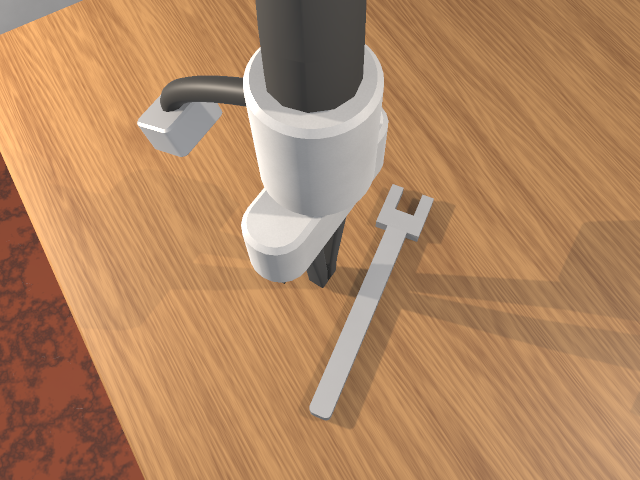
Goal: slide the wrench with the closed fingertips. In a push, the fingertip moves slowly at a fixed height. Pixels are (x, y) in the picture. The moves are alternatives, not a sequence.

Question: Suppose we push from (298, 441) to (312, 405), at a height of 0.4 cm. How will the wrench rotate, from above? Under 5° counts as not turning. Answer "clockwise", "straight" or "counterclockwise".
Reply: straight

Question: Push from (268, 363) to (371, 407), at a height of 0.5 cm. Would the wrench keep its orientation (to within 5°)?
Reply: No

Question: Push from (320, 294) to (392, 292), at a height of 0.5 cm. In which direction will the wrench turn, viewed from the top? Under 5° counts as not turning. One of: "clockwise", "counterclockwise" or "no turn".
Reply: counterclockwise
